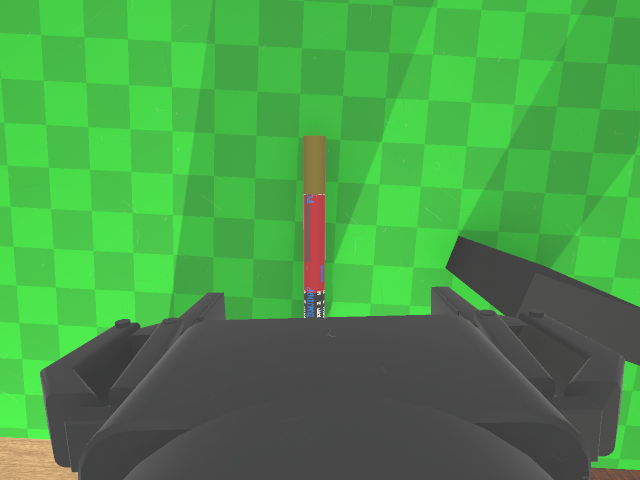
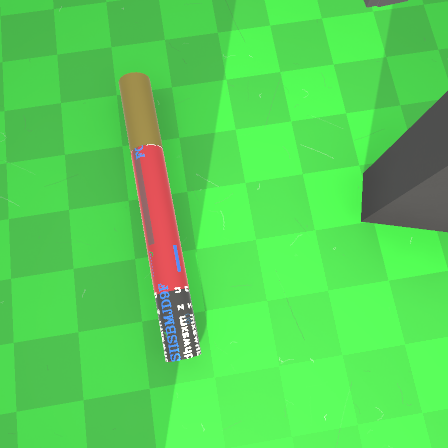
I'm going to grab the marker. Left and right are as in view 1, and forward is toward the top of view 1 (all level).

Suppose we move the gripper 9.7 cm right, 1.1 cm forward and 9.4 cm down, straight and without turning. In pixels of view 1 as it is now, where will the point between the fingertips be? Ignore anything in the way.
[480, 241]

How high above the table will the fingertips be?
4.4 cm

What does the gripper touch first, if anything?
The tall block

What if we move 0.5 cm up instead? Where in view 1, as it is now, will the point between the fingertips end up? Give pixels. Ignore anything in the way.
[327, 309]

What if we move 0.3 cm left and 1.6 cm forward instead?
[320, 267]

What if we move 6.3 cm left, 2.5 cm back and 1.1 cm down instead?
[187, 351]

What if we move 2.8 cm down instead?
[327, 286]

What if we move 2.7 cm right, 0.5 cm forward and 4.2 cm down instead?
[379, 269]

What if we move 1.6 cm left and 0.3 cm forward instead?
[289, 299]

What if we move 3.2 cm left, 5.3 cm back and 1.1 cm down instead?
[258, 408]
